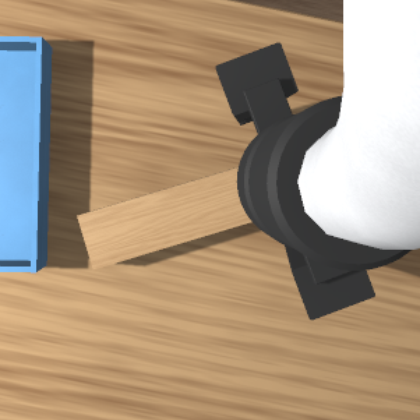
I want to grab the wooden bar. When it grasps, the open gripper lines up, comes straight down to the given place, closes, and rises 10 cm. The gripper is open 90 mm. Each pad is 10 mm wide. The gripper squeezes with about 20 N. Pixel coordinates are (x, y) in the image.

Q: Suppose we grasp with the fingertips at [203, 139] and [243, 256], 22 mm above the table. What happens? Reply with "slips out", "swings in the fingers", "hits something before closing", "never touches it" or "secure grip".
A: secure grip
